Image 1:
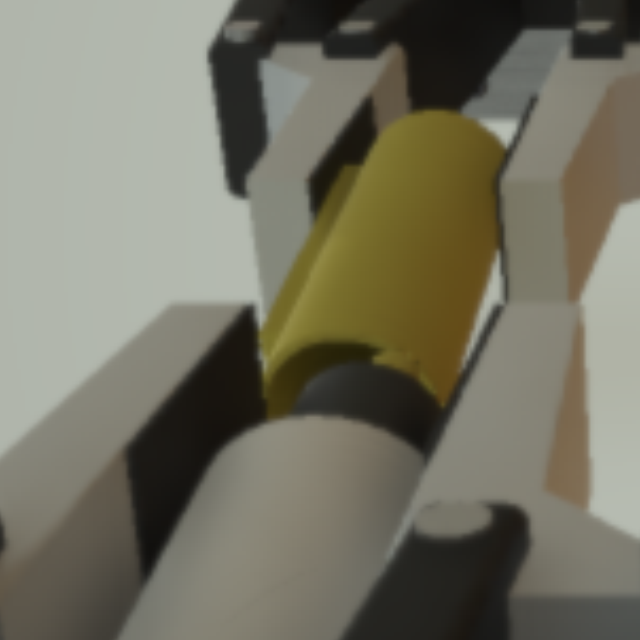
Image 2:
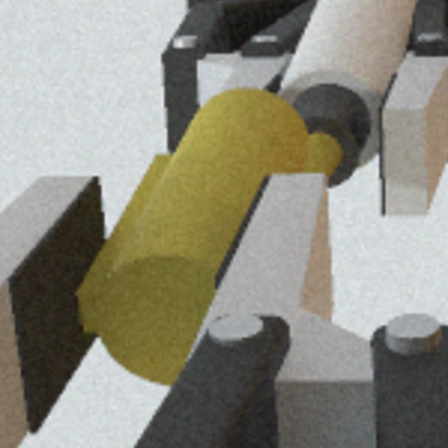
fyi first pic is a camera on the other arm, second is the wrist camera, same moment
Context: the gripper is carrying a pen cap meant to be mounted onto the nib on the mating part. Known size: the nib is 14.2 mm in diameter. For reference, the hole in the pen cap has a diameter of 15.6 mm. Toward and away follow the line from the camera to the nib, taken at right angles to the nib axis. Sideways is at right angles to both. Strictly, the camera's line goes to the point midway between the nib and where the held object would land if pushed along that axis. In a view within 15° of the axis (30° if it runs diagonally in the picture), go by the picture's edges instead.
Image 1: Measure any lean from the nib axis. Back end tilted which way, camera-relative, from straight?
Toward the camera.
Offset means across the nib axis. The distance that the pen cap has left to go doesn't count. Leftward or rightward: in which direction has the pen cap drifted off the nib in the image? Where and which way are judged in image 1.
Leftward
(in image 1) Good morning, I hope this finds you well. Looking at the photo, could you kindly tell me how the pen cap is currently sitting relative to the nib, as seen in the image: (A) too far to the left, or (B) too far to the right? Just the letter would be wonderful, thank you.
A
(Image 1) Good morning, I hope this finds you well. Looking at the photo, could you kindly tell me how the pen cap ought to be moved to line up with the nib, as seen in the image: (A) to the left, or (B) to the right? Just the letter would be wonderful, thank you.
B
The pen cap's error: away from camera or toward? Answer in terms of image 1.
Away from the camera.
